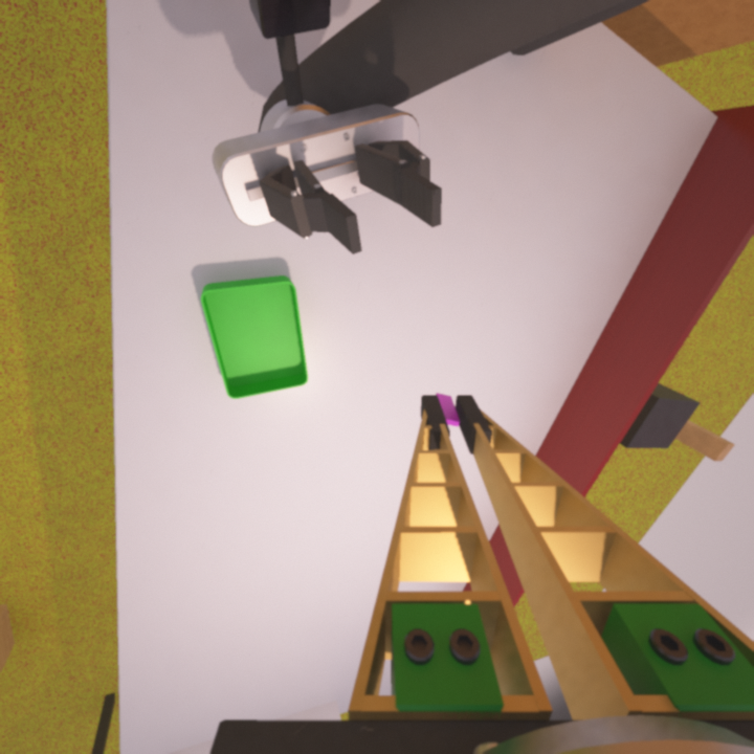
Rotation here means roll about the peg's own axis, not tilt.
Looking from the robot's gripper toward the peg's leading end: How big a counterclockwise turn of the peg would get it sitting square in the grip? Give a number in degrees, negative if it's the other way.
+13
